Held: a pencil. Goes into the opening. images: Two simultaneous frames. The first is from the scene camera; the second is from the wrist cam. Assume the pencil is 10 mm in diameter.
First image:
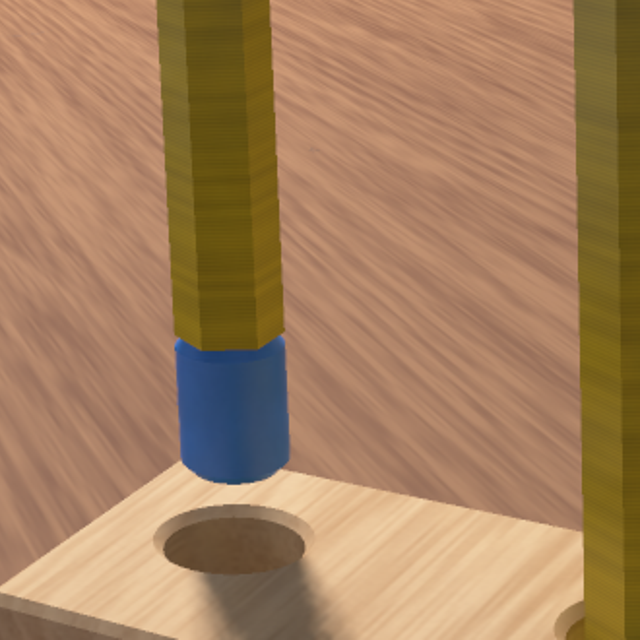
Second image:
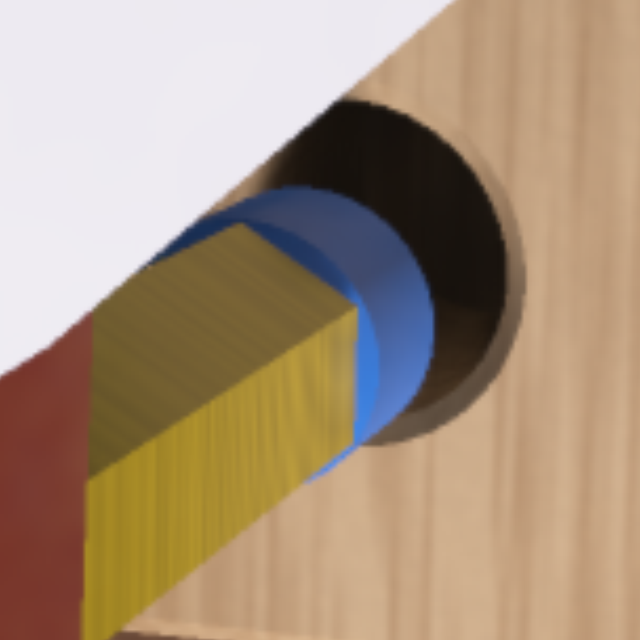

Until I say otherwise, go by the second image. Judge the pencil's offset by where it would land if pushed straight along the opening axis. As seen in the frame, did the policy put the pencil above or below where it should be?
Below
